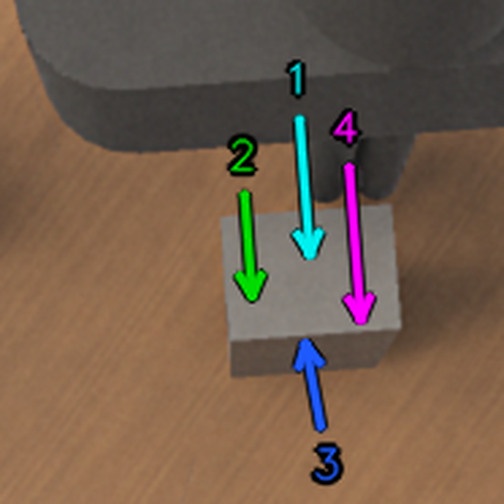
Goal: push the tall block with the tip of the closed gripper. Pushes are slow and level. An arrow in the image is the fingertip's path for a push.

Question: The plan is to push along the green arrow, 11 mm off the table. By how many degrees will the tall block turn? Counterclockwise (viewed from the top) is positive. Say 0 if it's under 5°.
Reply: 25
